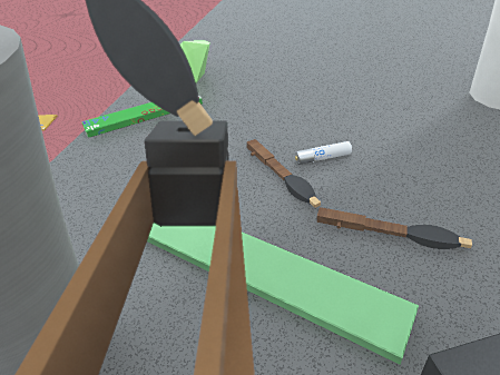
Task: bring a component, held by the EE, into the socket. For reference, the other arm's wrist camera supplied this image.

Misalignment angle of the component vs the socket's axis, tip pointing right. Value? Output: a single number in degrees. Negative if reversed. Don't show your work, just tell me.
34

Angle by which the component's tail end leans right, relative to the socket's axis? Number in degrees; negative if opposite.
-34

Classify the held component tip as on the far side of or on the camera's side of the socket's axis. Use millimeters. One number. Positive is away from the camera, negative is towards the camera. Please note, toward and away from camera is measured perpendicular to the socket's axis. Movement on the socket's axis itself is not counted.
-6.0

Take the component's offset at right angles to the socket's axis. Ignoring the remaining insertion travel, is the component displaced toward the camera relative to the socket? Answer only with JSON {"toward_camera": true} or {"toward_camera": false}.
{"toward_camera": true}
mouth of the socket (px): (188, 129)
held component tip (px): (203, 128)
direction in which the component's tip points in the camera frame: [0.56, 0.76, 0.34]
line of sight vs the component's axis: 79 degrees
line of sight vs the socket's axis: 73 degrees
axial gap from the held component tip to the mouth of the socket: 1.9 mm
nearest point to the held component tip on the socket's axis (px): (188, 122)
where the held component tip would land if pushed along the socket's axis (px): (204, 136)
